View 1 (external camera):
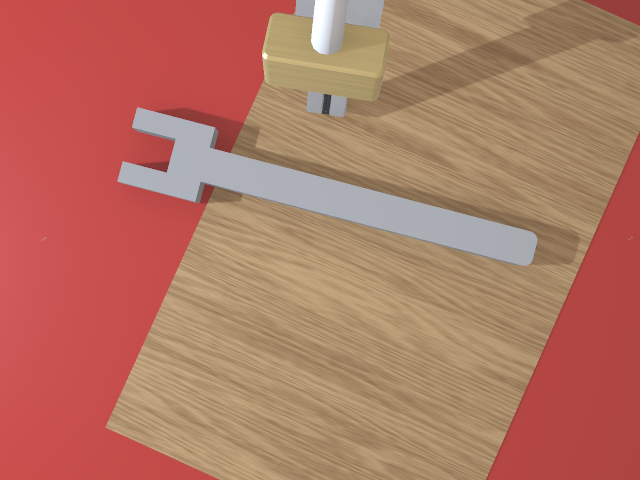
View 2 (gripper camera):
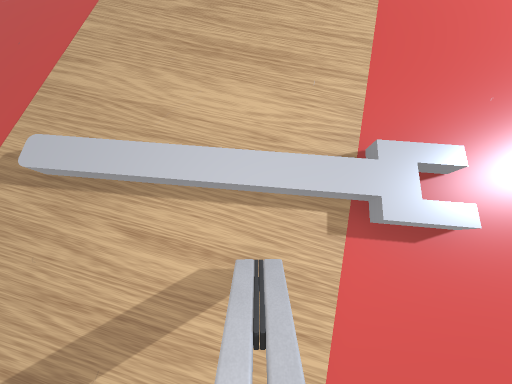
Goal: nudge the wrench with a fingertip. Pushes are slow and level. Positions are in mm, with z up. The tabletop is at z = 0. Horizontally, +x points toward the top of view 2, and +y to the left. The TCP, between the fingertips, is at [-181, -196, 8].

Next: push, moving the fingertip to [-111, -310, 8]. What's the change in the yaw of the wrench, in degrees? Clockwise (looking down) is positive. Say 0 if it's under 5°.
-16

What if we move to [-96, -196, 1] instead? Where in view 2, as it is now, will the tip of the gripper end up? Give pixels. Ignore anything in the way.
[258, 139]

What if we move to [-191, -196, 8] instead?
[258, 285]

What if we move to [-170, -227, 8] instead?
[311, 245]

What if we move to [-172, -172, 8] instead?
[216, 249]
